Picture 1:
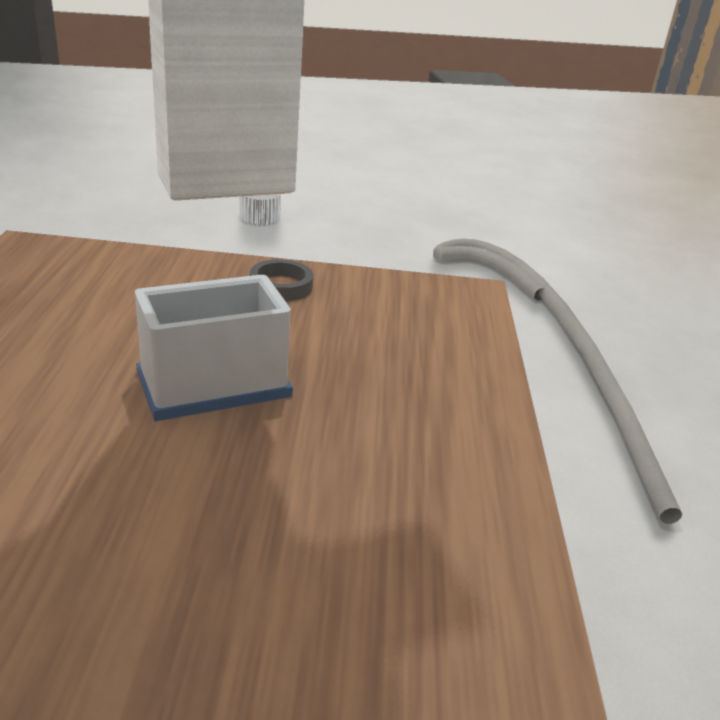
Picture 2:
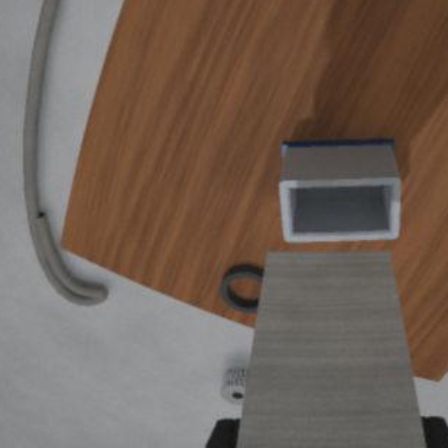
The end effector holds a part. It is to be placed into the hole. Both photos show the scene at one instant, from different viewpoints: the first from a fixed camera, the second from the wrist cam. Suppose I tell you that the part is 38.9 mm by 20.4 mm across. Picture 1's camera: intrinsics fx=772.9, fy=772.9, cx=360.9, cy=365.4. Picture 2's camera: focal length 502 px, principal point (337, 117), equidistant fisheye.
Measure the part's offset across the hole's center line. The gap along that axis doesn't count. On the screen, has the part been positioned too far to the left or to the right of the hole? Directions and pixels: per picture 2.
It has been positioned too far to the left.
